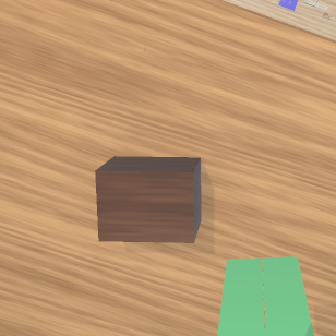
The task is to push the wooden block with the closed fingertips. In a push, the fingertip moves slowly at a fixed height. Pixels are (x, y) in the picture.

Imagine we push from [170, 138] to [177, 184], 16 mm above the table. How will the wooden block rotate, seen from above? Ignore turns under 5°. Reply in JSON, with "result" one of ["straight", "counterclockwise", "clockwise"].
{"result": "clockwise"}
